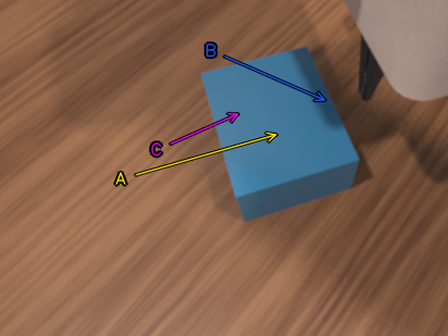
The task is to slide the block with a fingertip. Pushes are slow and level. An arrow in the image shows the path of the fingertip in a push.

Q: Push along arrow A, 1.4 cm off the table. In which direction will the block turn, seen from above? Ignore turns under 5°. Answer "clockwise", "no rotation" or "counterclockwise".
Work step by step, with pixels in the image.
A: The push goes from (135, 174) to (275, 134).
In the image, it goes mostly right.
The center of mass is at (276, 131).
The push's line passes through the center of mass.
Pushing right, through the center of mass, slides it with almost no turn.
Answer: no rotation
